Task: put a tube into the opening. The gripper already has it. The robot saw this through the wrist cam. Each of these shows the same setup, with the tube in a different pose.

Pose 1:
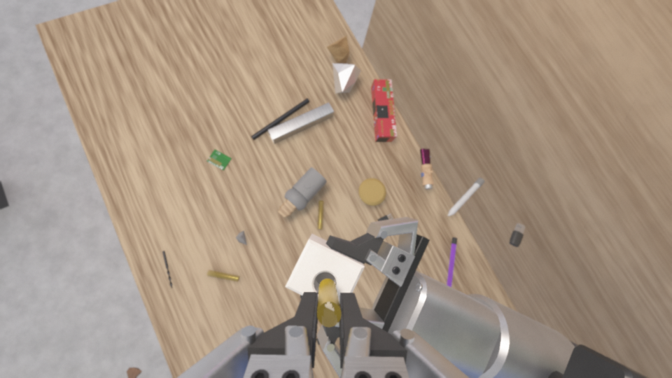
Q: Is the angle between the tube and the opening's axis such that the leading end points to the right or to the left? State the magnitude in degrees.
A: Left, 0.4°
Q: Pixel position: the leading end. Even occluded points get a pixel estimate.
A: (327, 286)
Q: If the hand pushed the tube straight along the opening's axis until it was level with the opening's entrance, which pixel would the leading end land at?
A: (327, 282)

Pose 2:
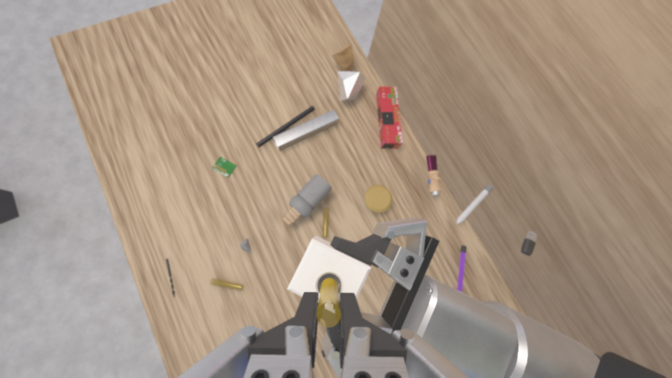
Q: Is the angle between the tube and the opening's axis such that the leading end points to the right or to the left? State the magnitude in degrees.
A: 0.0°
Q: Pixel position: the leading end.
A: (329, 286)
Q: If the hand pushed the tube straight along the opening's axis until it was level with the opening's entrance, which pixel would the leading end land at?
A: (329, 286)

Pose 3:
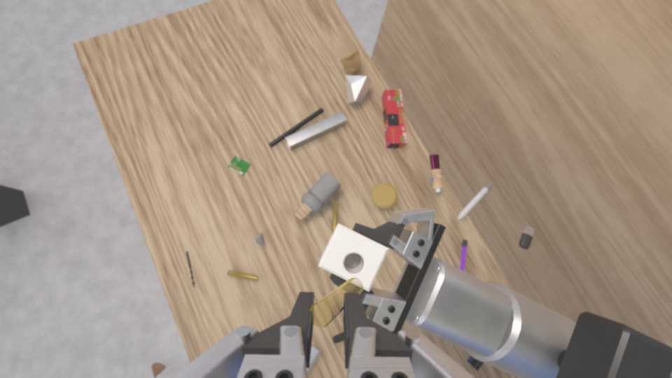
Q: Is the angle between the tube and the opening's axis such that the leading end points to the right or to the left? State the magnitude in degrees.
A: Right, 21.0°
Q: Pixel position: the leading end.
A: (355, 285)
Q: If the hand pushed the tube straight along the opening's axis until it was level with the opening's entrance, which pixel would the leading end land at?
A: (351, 275)

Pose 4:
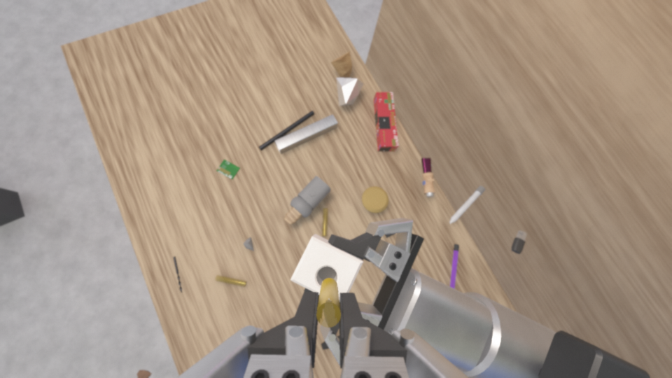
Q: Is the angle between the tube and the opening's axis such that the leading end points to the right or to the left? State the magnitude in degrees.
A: 0.0°
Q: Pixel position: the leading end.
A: (329, 286)
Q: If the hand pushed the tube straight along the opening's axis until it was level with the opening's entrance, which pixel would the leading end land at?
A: (329, 277)

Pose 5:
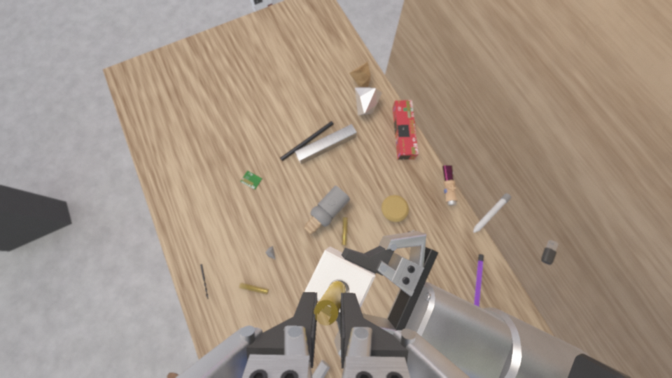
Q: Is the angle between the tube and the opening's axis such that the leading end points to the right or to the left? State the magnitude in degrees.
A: Right, 1.6°
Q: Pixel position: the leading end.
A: (337, 289)
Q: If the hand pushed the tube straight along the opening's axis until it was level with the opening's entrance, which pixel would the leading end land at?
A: (340, 279)

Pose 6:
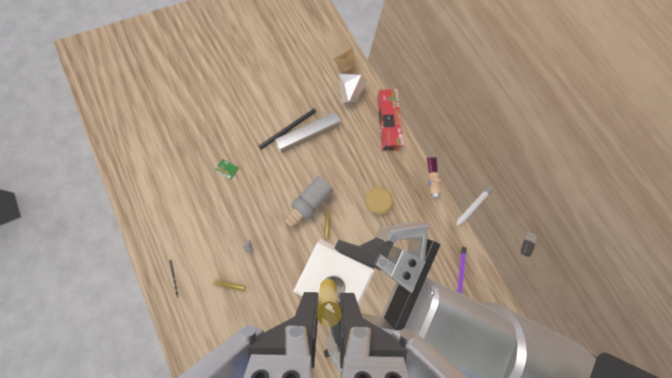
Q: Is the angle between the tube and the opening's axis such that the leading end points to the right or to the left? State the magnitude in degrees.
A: Left, 1.1°
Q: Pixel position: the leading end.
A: (327, 287)
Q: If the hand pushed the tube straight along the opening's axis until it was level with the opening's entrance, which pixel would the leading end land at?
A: (328, 284)

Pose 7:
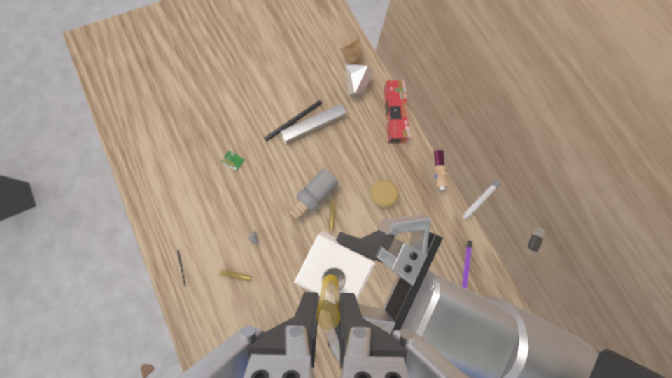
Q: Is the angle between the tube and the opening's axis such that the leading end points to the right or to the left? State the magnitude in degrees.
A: Left, 0.4°
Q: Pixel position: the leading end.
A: (330, 282)
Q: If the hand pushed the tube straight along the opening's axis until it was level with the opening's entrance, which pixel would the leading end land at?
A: (330, 280)

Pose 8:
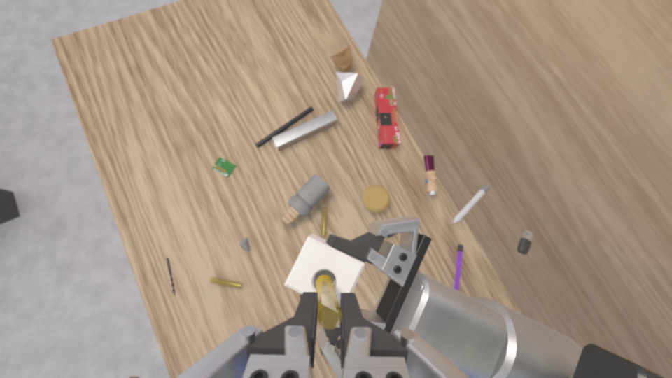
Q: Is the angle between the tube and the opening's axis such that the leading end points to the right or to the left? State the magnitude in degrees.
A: Left, 4.1°
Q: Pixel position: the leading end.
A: (324, 283)
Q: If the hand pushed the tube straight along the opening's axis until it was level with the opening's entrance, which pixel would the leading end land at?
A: (324, 280)
